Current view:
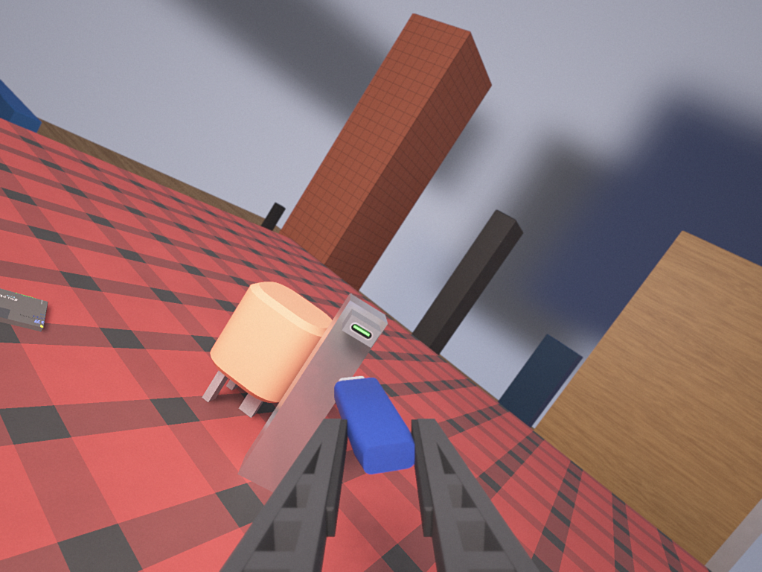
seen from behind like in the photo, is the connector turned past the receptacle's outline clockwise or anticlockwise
anticlockwise
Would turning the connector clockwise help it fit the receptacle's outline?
Yes.
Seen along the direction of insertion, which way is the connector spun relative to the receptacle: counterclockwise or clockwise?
It's spun counterclockwise.
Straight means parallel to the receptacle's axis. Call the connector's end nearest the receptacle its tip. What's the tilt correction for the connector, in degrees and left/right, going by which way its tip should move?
11° right
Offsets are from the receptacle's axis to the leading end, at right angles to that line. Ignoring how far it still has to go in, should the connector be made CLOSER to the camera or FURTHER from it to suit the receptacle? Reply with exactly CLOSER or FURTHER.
CLOSER
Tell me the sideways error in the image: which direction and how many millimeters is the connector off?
Left, 4 mm
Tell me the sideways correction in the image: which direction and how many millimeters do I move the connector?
Right, 4 mm
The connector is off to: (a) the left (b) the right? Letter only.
a
